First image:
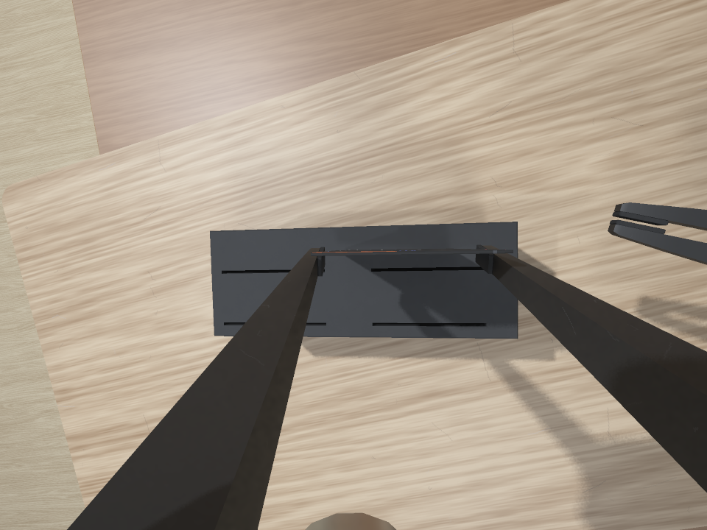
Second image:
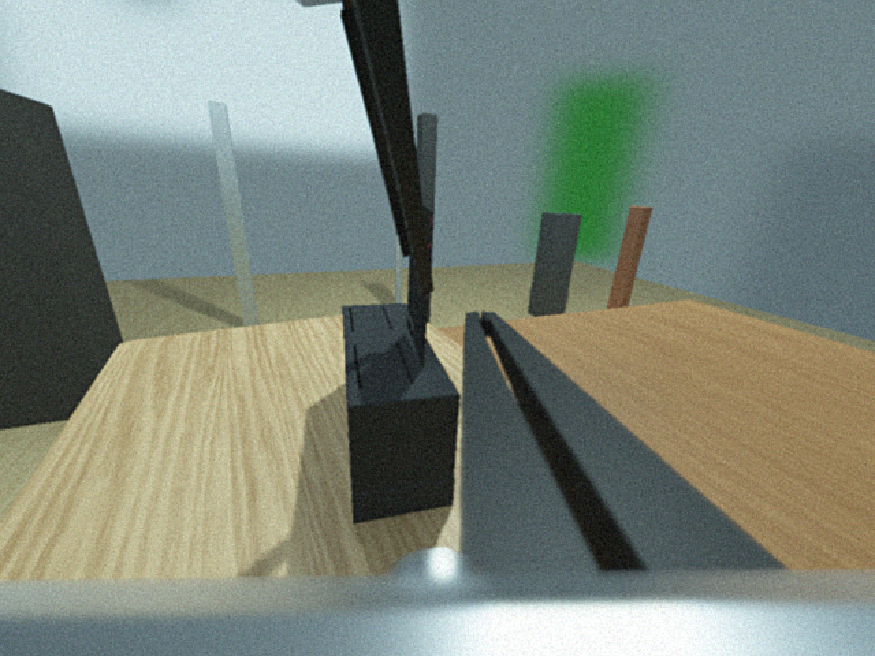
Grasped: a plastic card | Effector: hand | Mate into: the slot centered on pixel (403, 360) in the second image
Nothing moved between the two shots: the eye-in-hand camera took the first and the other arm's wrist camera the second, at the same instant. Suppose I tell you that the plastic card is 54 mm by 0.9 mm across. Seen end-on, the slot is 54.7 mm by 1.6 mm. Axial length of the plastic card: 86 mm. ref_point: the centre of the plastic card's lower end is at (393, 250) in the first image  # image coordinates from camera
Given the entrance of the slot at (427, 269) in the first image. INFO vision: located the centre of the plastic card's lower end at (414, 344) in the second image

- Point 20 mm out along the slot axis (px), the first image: (429, 272)
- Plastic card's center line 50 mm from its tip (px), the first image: (401, 251)
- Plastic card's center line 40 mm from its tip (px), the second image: (417, 285)
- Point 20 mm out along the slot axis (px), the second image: (404, 329)
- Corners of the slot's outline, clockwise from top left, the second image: (395, 342), (398, 342), (414, 382), (411, 383)
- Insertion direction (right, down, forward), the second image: [-0.04, 0.93, 0.36]
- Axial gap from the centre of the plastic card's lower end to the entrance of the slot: 2.6 mm
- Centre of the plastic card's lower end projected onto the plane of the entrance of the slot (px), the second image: (414, 348)
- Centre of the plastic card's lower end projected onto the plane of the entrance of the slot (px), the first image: (394, 250)
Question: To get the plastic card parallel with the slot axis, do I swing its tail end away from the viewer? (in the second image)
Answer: Yes
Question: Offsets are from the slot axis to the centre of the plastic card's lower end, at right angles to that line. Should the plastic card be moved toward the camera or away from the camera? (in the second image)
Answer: toward the camera
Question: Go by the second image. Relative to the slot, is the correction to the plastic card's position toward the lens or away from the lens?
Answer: Toward the lens
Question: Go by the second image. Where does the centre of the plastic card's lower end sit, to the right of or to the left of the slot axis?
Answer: Right
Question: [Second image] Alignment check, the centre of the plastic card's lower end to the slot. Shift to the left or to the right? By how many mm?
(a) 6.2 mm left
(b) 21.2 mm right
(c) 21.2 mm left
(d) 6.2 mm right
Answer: a
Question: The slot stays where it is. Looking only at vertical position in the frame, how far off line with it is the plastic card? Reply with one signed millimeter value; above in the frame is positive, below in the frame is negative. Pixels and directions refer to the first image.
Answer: +9.1 mm
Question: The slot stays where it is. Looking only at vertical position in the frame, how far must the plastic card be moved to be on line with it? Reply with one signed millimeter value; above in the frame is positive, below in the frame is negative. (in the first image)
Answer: -9.1 mm
